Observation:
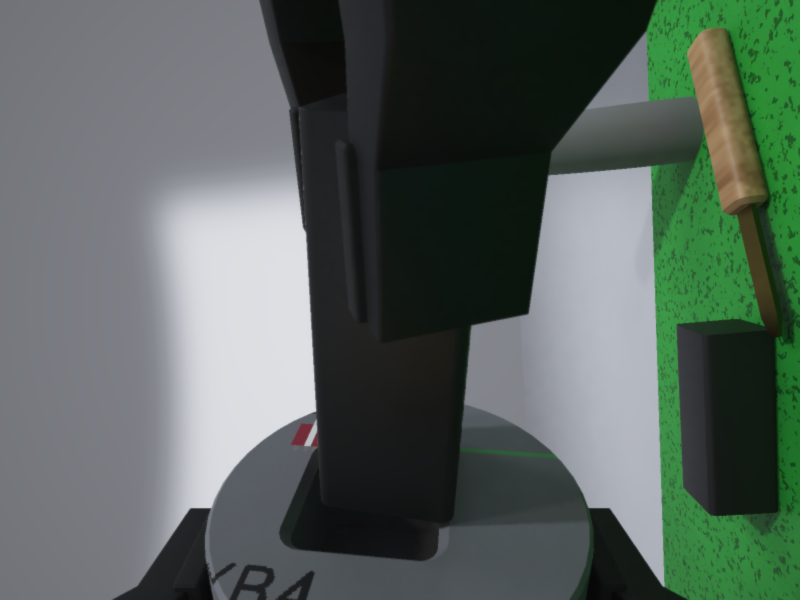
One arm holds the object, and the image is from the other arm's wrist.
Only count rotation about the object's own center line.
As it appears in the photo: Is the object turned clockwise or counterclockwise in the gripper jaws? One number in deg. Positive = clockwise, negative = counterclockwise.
28
